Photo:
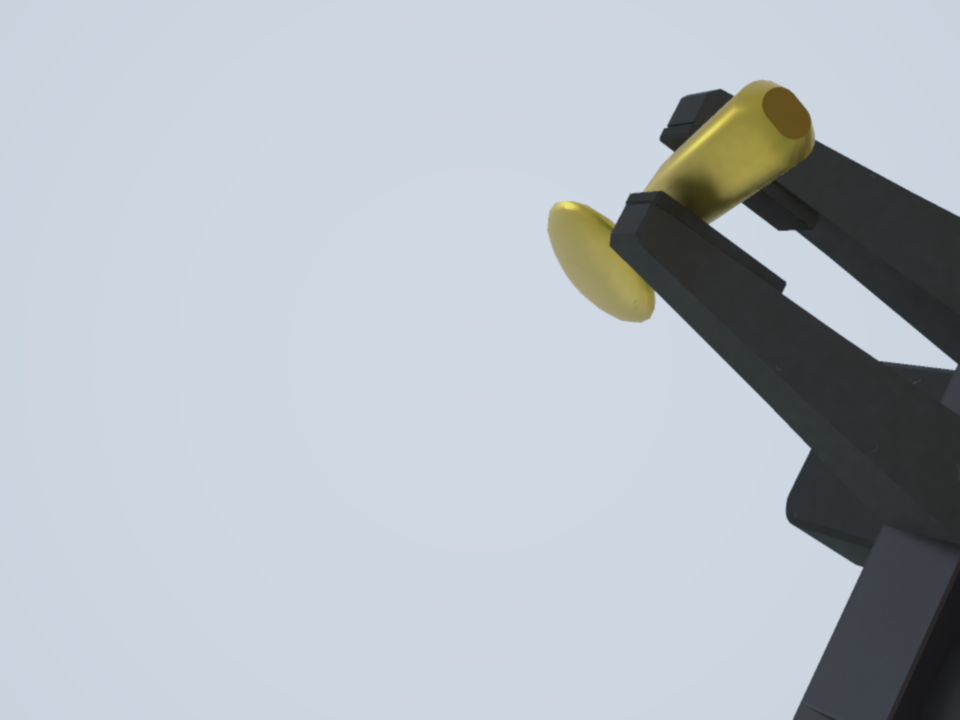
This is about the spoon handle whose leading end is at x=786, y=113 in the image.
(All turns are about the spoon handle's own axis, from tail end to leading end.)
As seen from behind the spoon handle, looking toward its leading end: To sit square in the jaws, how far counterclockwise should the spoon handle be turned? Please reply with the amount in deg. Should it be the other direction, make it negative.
-22
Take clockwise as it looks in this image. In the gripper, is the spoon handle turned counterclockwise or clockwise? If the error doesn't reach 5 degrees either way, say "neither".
Clockwise
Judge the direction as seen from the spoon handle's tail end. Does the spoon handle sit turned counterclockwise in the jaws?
Yes
